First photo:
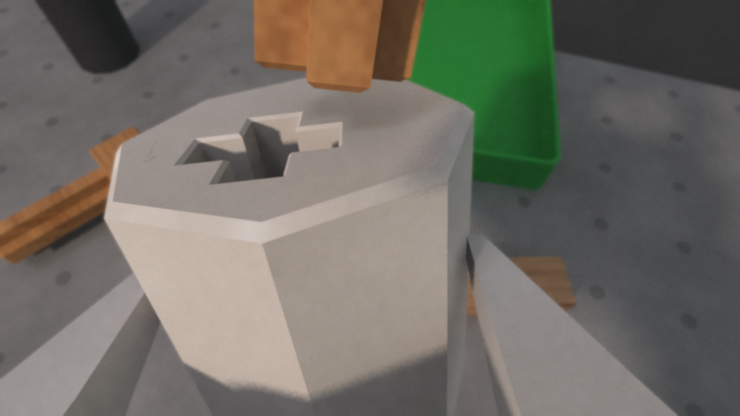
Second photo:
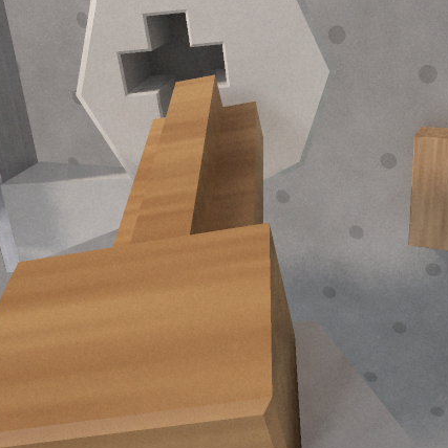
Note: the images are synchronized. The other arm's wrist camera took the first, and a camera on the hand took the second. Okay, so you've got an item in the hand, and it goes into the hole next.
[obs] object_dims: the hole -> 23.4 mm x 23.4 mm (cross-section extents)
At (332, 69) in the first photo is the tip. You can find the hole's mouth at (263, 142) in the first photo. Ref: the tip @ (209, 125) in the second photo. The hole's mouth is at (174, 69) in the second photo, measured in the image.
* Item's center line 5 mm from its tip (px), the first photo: (336, 35)
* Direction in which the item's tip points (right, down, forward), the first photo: [-0.14, 0.83, 0.54]
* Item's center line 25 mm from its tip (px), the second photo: (200, 183)
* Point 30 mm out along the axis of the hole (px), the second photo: (151, 90)
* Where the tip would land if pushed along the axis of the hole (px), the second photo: (212, 118)
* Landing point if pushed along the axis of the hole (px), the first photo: (340, 117)

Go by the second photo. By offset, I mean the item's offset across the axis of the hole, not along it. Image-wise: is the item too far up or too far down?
Too far down

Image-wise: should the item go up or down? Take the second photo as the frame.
Up

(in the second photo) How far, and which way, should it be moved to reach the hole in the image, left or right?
8.2 mm left

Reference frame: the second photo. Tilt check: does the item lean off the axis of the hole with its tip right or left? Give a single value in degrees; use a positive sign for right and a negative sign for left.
-0.1

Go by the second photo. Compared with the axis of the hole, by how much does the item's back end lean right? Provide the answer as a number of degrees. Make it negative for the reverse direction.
0.1

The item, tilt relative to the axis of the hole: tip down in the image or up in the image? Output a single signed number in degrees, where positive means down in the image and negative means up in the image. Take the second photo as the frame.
-14.0

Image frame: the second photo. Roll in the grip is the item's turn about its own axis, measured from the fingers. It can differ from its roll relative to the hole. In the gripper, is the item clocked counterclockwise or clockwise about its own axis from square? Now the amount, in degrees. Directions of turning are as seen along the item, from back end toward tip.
6.5 deg counterclockwise

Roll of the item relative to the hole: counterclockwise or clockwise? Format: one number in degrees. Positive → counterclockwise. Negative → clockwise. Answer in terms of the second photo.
5.2

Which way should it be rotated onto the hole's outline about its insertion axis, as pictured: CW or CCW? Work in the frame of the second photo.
CW
